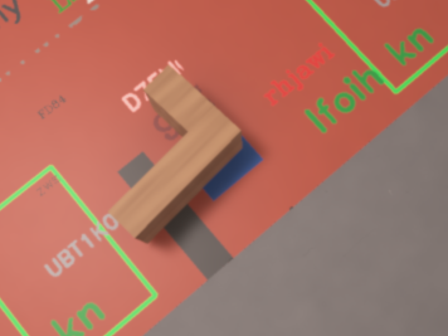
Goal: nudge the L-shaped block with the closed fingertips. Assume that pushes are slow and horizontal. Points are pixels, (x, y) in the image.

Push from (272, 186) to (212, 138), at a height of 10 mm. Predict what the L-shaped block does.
It slides, and turns counterclockwise by about 35° (seen from above).
